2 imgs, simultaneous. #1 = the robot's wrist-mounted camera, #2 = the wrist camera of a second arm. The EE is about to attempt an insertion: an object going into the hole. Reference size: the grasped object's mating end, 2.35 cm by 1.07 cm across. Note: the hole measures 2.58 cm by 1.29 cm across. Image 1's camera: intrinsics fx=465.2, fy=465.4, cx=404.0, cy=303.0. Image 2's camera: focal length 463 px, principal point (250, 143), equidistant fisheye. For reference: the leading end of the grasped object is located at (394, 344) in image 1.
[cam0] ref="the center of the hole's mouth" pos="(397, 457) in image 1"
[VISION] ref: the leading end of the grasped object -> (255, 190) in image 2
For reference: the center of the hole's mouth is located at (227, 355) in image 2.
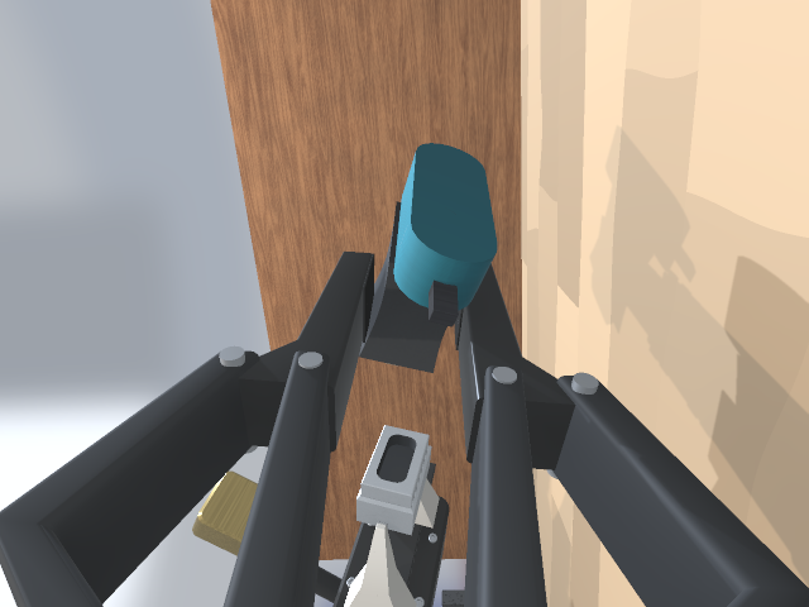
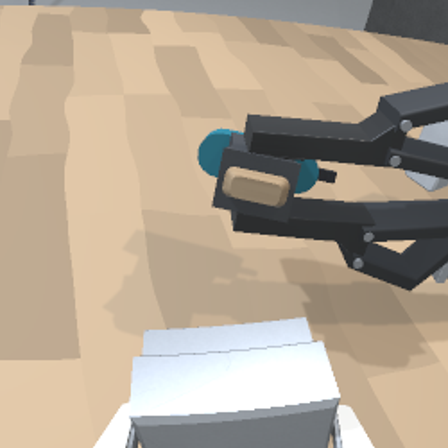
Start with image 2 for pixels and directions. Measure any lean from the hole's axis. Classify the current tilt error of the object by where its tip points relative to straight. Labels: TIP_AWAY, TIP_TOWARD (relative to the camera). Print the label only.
TIP_TOWARD
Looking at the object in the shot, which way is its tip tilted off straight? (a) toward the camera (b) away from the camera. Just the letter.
a
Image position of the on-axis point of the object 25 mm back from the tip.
(257, 173)
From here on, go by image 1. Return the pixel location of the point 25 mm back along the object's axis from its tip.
(415, 288)
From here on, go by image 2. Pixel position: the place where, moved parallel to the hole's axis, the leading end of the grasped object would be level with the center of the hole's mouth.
(295, 348)
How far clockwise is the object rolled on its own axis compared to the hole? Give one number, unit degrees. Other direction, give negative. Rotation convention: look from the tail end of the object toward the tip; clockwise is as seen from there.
-13
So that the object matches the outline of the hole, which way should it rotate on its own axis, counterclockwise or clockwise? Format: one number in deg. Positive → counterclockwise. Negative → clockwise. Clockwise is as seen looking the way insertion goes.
-13
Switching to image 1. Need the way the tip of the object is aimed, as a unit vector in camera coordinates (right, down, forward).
[-0.27, 0.70, 0.66]
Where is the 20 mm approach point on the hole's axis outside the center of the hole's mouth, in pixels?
(399, 423)
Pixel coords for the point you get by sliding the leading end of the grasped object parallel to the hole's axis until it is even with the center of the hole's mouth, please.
(387, 486)
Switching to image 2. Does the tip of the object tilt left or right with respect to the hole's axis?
Left
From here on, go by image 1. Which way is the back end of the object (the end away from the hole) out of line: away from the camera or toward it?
Toward it
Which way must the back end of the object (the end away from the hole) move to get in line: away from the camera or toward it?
Away from the camera
